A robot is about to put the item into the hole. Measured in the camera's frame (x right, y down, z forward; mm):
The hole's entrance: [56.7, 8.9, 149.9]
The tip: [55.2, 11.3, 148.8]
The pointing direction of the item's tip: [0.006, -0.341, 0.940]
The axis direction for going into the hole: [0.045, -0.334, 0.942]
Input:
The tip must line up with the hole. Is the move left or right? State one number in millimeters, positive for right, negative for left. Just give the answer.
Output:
1.4
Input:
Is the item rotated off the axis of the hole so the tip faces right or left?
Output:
left
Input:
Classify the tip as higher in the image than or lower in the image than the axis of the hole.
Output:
lower
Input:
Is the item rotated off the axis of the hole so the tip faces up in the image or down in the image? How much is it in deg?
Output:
0°
